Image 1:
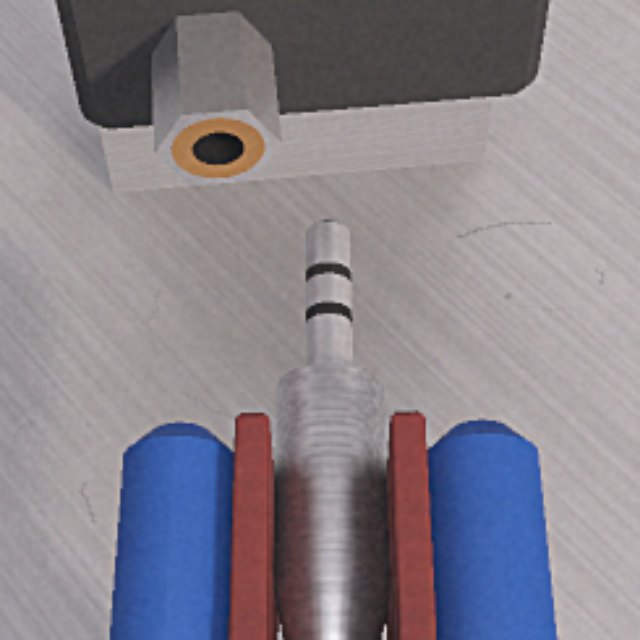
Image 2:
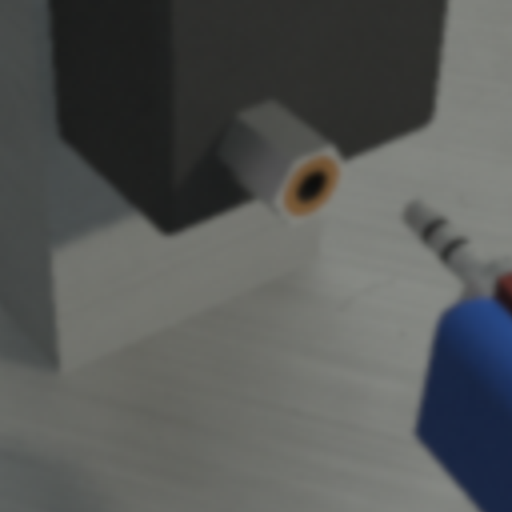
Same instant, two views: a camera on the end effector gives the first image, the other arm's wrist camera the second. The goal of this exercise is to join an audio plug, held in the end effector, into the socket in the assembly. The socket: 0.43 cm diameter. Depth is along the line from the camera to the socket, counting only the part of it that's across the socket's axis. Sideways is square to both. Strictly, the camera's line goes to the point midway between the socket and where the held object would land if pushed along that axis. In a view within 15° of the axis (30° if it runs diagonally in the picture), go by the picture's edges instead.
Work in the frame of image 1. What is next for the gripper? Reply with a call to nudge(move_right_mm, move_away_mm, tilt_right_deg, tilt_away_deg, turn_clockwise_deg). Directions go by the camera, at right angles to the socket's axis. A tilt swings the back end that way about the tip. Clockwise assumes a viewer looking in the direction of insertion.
nudge(-8.1, -2.0, 5, -3, 0)

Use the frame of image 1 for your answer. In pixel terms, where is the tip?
[327, 228]

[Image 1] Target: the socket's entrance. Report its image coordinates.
[218, 148]

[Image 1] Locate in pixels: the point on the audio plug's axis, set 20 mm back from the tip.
[330, 464]

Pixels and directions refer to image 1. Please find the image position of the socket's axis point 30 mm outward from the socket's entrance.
[242, 486]

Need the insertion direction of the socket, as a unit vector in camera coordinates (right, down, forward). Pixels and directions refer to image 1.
[-0.09, -0.79, 0.60]

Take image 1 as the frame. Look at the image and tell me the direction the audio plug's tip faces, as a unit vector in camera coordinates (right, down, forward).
[0.00, -0.83, 0.56]

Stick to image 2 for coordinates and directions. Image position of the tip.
[412, 208]

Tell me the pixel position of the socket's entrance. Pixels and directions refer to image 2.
[311, 186]

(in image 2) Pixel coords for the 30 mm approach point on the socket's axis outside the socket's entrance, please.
[501, 339]

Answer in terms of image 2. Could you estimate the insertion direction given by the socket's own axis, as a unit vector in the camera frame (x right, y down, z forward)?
[-0.51, -0.54, 0.67]

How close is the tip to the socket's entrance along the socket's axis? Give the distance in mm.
7.5 mm

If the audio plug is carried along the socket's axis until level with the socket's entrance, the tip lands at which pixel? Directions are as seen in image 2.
[368, 174]

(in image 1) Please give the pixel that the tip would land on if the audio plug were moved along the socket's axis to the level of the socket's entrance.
[318, 154]
